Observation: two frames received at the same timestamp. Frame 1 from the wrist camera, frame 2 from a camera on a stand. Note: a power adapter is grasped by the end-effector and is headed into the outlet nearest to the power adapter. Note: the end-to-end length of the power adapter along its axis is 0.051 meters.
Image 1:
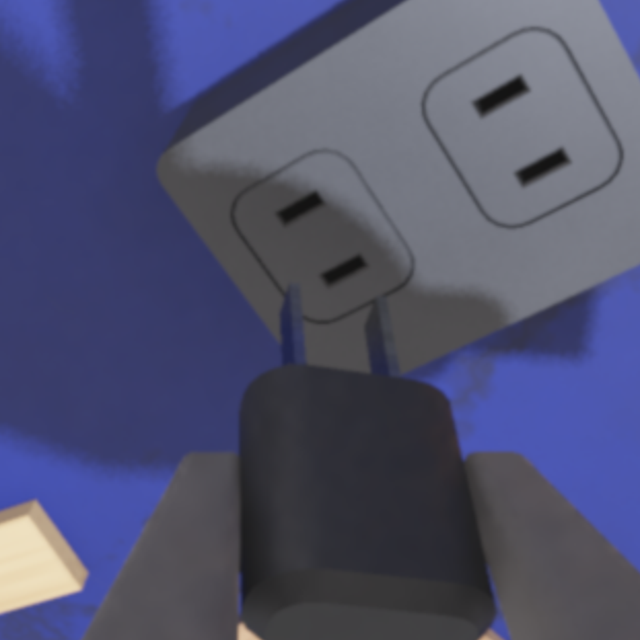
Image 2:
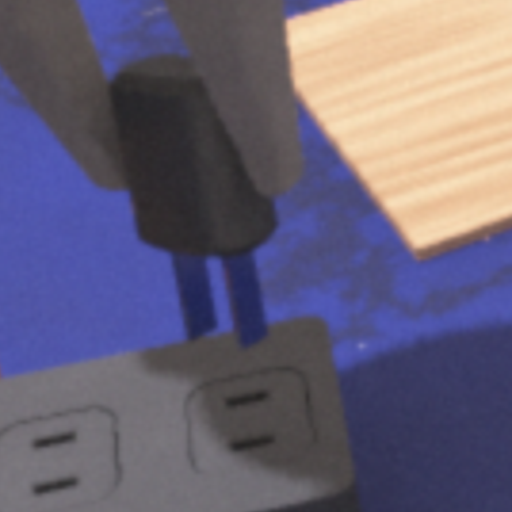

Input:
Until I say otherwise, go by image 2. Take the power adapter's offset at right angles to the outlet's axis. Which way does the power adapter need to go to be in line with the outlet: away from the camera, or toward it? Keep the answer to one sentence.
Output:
It needs to go toward the camera.
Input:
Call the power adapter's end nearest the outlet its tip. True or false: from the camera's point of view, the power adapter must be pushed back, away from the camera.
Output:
False
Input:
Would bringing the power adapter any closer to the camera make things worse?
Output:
No
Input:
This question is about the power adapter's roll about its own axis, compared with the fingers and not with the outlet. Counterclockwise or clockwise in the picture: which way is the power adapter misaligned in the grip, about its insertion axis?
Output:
clockwise
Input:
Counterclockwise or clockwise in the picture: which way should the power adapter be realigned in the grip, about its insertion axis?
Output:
counterclockwise
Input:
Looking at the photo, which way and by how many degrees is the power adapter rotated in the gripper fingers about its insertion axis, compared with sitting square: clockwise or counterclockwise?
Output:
clockwise, 12°
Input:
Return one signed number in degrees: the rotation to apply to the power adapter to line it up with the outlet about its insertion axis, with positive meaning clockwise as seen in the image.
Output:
43
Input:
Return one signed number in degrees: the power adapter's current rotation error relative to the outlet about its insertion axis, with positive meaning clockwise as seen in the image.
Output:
-43
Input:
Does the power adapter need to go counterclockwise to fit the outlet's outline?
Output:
No
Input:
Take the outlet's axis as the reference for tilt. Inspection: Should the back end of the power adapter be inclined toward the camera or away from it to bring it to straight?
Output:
The back end should be inclined 16° toward the camera.
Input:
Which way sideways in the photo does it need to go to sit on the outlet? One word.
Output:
right
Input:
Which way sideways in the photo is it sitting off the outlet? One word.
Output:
left
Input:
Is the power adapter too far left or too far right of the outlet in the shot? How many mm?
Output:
Left, 0.8 mm
